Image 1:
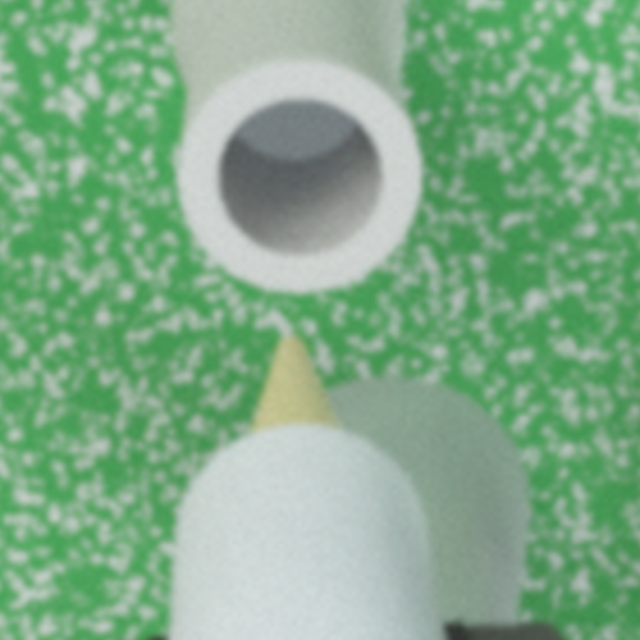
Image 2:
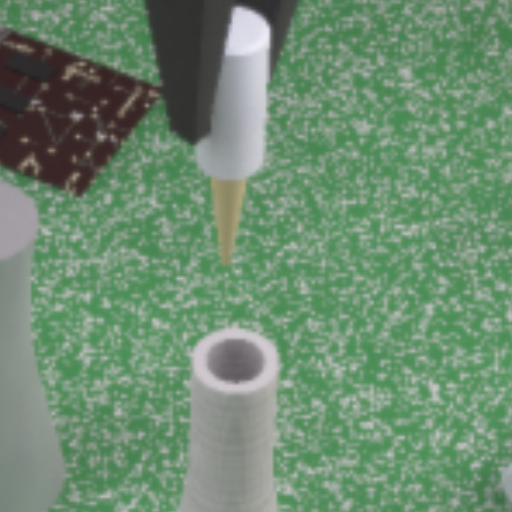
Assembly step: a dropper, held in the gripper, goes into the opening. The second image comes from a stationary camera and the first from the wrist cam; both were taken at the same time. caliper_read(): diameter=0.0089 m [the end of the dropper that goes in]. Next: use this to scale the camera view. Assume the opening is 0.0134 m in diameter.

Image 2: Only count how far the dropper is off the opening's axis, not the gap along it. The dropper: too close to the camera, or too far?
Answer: Too far
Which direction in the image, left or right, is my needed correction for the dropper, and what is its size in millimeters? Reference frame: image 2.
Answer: Right, 3.0 mm
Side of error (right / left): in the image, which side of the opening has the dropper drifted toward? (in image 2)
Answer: Left
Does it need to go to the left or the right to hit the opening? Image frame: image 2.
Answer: right
